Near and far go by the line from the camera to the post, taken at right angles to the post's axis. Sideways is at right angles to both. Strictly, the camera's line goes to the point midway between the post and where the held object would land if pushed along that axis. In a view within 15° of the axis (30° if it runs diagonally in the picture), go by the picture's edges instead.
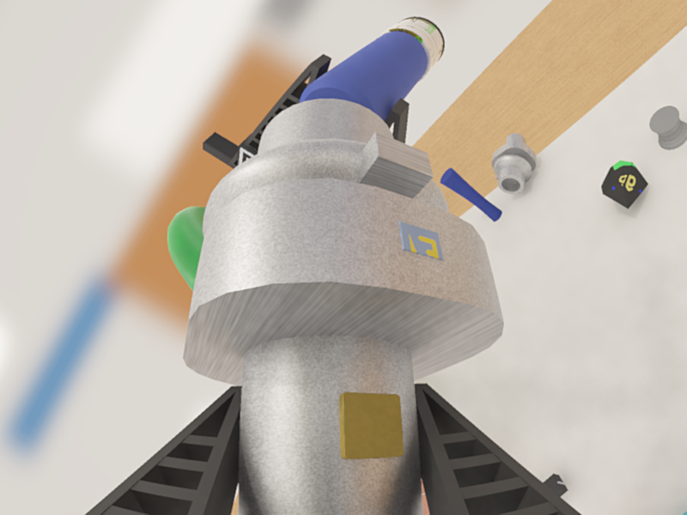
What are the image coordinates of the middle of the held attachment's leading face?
(327, 154)

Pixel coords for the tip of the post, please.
(333, 120)

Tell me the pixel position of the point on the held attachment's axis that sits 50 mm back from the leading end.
(327, 349)

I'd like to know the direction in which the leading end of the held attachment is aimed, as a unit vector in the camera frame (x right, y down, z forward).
[-0.03, -0.85, 0.53]

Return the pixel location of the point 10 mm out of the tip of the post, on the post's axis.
(316, 136)

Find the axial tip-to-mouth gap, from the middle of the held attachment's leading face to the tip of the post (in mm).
12.6 mm

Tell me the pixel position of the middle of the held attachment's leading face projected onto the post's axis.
(311, 141)

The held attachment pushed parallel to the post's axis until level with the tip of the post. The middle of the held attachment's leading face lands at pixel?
(347, 131)

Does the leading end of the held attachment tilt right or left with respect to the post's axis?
left

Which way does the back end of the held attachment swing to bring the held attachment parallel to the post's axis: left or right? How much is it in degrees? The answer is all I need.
left, 26°
